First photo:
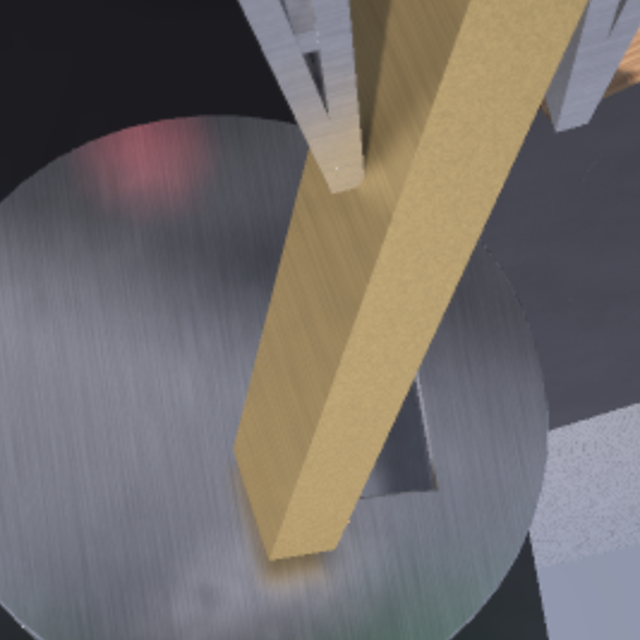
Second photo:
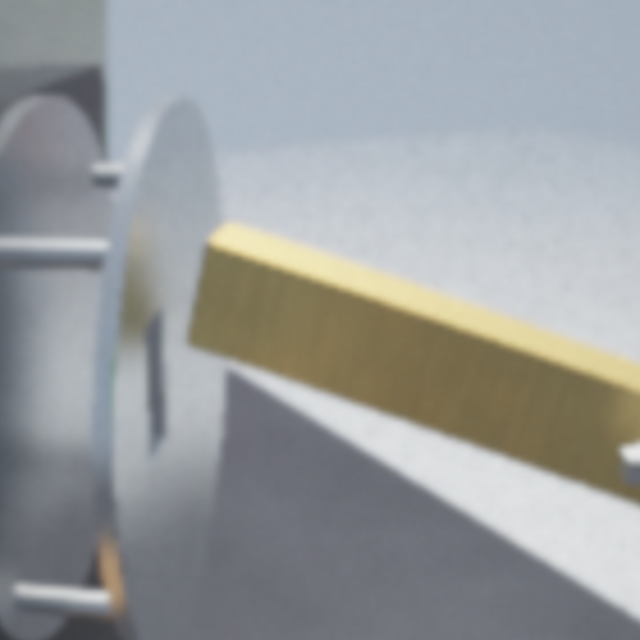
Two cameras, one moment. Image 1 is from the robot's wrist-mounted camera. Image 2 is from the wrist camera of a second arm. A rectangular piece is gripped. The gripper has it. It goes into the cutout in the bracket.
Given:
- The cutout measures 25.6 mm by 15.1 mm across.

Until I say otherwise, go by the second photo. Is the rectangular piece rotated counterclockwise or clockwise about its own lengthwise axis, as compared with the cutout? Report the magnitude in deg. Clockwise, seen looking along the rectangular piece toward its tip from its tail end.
6° counterclockwise
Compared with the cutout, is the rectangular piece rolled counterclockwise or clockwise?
counterclockwise
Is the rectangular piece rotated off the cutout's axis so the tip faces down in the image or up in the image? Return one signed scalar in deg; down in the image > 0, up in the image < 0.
-16
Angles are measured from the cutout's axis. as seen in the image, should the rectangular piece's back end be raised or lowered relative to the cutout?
it should be raised.
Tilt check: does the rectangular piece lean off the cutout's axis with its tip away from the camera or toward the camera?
away
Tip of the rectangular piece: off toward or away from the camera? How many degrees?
Away, 4°
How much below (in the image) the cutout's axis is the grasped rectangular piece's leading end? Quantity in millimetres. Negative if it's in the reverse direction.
-19.7
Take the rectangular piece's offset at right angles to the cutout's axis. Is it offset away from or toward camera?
Away
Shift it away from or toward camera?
Toward
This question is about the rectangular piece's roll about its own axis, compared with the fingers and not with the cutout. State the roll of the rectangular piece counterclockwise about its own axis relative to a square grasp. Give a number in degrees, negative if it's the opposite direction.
4
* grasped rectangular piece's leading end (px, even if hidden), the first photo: [282, 501]
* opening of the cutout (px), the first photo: [384, 425]
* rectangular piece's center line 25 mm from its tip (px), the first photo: [311, 418]
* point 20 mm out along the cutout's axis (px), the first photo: [402, 384]
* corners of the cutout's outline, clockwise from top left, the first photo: [332, 363], [412, 356], [435, 487], [355, 496]
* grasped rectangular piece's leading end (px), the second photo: [204, 283]
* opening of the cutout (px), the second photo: [156, 386]
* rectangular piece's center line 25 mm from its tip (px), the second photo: [325, 324]
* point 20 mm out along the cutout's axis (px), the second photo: [266, 391]
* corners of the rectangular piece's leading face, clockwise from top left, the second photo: [205, 243], [223, 226], [204, 320], [185, 339]
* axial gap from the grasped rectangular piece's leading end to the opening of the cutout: 5.2 mm
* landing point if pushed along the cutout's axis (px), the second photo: [178, 282]
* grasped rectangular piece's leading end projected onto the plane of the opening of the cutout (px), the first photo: [281, 509]
